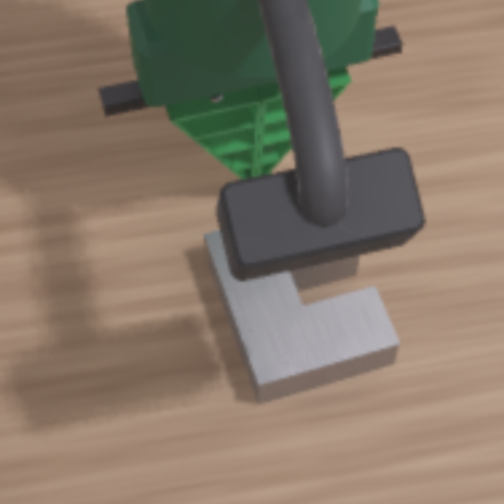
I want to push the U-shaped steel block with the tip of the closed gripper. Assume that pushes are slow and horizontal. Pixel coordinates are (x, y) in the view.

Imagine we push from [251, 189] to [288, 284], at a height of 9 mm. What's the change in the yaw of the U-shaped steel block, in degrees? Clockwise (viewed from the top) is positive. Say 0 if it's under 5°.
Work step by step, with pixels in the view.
In the view, it goes mostly down.
The center of mass is at [294, 300].
The push's line passes through the center of mass.
Pushing down, through the center of mass, slides it with almost no turn.
Answer: 0
